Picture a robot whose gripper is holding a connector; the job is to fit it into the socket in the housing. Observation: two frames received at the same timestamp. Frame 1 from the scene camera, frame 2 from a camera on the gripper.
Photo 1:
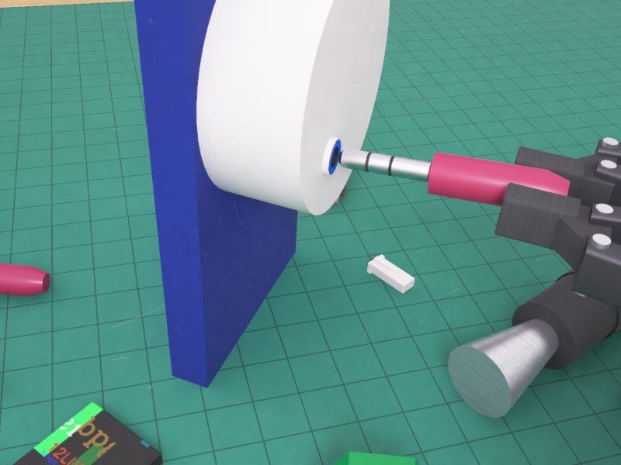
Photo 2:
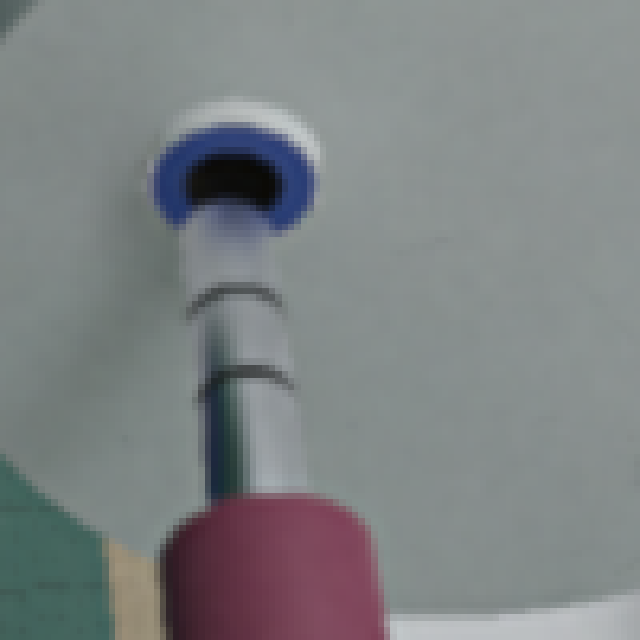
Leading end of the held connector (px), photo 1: [341, 157]
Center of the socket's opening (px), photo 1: [334, 157]
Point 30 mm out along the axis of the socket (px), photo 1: [426, 179]
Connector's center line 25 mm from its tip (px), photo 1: [417, 170]
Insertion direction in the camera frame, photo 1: [-0.93, -0.26, 0.25]
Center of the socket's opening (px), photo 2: [233, 186]
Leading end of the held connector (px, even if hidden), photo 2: [224, 226]
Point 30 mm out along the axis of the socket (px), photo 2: [233, 524]
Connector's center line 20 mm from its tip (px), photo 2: [250, 438]
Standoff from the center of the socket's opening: 1.5 mm
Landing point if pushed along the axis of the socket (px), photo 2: [224, 211]
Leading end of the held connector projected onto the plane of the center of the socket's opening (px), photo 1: [336, 156]
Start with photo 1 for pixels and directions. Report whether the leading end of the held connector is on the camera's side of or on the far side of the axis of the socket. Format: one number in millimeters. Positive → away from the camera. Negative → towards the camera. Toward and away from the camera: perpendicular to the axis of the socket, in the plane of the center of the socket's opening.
2.5
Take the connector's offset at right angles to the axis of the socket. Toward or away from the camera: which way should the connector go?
Toward the camera
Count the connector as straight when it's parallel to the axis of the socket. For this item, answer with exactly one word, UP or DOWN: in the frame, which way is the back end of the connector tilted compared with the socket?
UP
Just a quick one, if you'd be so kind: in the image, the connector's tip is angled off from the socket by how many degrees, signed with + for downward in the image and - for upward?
+4°
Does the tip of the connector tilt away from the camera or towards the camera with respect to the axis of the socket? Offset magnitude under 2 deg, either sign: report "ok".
Away
